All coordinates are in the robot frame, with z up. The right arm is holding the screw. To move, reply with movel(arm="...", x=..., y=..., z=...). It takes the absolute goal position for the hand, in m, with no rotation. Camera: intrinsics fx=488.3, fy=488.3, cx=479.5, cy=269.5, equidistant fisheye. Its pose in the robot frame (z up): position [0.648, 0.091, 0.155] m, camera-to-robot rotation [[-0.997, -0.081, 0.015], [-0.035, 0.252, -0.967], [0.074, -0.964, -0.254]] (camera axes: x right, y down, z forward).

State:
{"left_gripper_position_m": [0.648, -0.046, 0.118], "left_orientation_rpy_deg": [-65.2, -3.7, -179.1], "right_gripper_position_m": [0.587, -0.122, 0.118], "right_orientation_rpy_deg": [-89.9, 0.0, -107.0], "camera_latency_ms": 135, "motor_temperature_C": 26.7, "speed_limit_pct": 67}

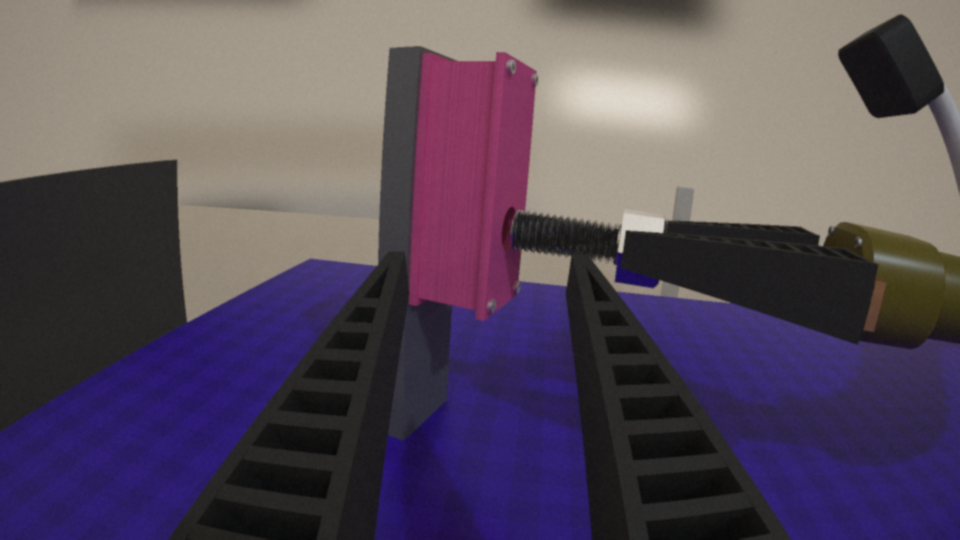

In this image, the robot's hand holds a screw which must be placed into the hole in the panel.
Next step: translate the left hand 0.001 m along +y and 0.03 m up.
movel(arm="left", x=0.648, y=-0.045, z=0.148)
